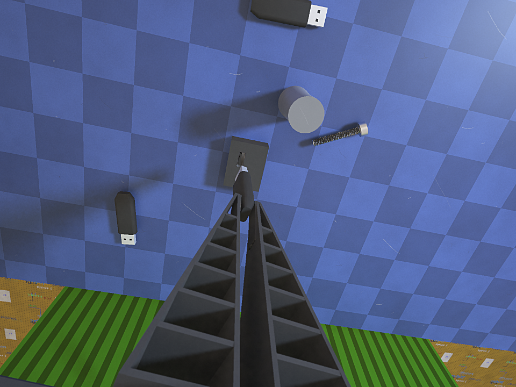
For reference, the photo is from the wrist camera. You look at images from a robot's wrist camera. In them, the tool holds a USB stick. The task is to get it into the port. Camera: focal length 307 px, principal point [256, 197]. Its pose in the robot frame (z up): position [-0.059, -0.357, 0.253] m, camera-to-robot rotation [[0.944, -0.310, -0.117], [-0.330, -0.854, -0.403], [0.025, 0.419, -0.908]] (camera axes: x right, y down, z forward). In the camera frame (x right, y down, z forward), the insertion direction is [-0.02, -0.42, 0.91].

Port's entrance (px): [241, 159]
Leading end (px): [240, 173]
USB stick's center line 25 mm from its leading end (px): [242, 190]
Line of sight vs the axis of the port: 18 degrees
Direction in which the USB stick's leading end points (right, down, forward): [-0.08, -0.51, 0.86]
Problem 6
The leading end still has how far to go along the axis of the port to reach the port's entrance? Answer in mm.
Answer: Unclear from this far: probably 29 to 55 mm. A closer look would settle it.
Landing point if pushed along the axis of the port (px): [241, 159]
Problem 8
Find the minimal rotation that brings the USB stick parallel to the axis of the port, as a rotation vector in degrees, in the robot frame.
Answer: [-7, -1, 0]
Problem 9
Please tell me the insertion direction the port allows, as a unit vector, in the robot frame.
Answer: [0.00, 0.00, -1.00]
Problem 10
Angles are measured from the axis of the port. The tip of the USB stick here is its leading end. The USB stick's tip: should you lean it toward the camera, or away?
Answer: away
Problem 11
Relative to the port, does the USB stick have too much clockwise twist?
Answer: Yes.
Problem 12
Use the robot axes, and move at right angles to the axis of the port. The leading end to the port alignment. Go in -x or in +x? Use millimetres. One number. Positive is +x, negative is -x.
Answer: -0.7
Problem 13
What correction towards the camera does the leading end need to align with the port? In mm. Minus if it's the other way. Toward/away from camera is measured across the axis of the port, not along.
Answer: -0.4
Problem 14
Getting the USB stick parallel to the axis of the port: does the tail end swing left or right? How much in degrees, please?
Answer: 4 degrees left
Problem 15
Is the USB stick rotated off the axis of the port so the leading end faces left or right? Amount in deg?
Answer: 4 degrees left
